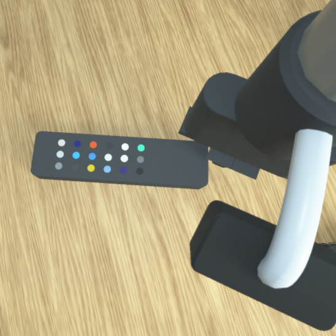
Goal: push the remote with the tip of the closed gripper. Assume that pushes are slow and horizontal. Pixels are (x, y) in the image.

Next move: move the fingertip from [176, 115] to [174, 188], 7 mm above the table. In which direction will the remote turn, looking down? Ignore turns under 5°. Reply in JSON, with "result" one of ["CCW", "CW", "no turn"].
{"result": "CW"}
